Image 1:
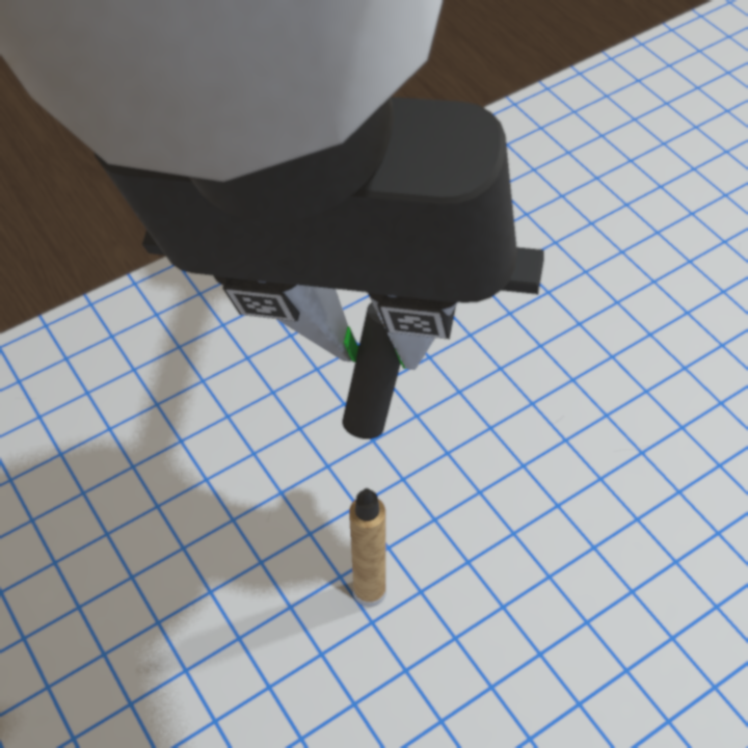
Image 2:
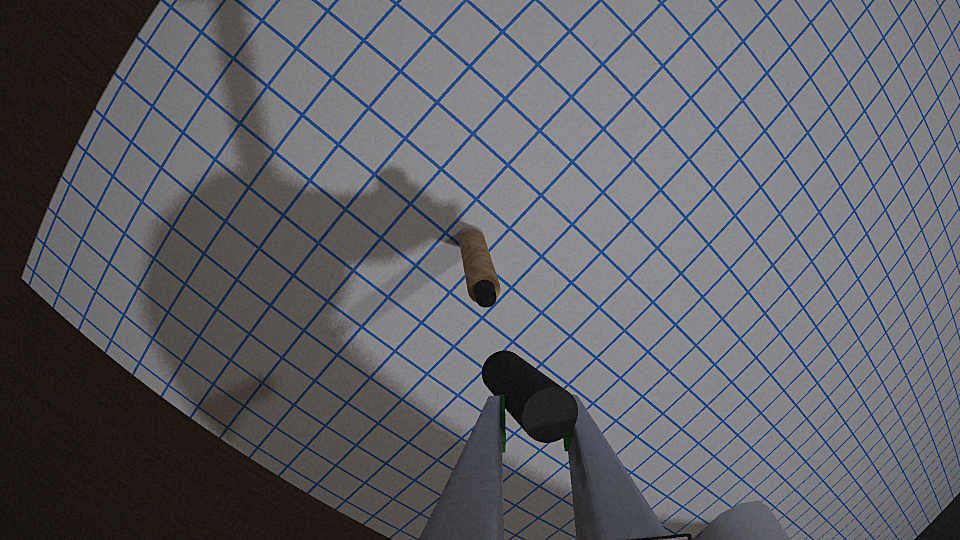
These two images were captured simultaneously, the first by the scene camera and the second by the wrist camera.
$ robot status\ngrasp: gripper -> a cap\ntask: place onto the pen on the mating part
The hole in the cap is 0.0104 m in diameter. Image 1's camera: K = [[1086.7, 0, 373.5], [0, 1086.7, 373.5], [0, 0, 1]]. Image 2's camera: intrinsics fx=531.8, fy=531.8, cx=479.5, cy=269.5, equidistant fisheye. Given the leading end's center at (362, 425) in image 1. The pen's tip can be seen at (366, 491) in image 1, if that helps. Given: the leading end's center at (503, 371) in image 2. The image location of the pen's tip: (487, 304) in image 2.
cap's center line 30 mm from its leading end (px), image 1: (379, 354)
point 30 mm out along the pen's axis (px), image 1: (365, 447)
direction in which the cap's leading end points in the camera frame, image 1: [-0.18, 0.77, 0.61]
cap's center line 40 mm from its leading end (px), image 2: (542, 408)
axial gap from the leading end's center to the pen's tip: 4.75 cm
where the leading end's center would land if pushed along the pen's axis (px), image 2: (487, 309)
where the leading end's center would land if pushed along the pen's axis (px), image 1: (365, 496)
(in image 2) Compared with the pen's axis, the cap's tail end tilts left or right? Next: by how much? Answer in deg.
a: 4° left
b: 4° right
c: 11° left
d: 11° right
d
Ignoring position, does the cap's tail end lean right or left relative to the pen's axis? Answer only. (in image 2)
right
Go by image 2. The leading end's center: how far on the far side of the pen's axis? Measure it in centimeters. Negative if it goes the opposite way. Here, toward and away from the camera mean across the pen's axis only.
0.22
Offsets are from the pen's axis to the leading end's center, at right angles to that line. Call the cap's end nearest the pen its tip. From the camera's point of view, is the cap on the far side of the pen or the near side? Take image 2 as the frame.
The far side
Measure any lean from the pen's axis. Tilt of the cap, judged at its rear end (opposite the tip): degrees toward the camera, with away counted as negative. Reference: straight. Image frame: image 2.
16°
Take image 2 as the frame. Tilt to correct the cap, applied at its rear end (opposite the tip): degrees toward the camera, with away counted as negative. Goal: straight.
-16°
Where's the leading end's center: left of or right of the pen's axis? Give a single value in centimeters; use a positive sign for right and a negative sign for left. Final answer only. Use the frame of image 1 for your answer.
-0.06
